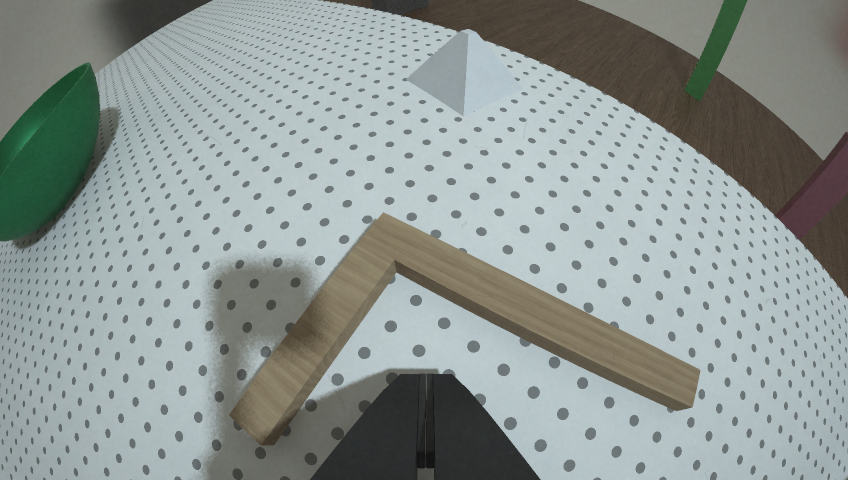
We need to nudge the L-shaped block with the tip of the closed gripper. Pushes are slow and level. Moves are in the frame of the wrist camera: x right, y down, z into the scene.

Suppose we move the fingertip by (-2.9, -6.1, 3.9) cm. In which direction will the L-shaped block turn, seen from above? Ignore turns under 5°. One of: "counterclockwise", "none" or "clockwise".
clockwise
